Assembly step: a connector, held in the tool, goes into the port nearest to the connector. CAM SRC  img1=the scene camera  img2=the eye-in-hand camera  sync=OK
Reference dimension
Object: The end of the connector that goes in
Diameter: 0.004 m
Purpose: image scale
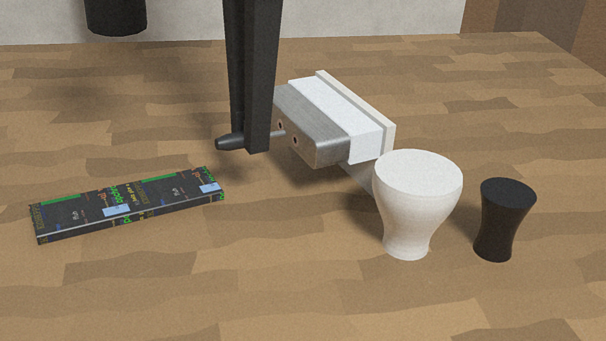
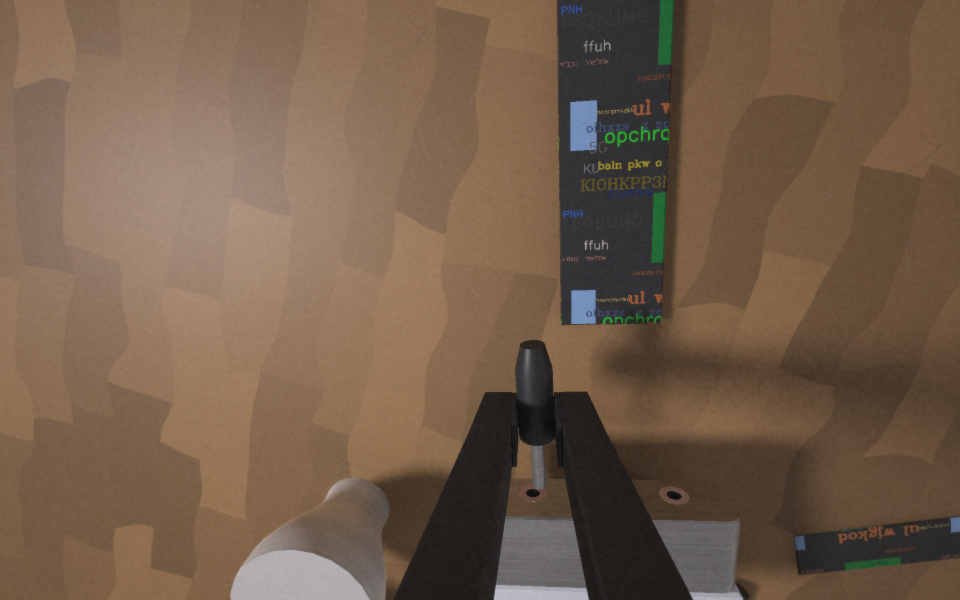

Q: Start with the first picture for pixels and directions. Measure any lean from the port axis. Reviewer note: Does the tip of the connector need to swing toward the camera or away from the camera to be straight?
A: The tip needs to swing 3° toward the camera.
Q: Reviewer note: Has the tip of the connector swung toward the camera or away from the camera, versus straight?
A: The tip has swung 3° away from the camera.
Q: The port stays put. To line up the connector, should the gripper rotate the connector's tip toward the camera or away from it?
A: Rotate the tip 3° toward the camera.
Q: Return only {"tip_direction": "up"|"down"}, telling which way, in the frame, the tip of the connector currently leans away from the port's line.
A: {"tip_direction": "down"}
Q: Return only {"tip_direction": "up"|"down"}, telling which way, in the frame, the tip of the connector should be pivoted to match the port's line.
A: {"tip_direction": "up"}
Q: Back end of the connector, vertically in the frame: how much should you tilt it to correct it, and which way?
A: 2°, down
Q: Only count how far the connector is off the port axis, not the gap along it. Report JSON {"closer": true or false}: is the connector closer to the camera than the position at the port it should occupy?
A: {"closer": true}
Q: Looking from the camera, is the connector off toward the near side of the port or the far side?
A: Near side
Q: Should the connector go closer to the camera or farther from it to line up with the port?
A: Farther
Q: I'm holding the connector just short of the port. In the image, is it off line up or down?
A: up
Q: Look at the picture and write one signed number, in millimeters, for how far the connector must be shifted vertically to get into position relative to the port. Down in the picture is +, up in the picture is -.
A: +6.0 mm
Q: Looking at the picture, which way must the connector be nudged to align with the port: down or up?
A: Down
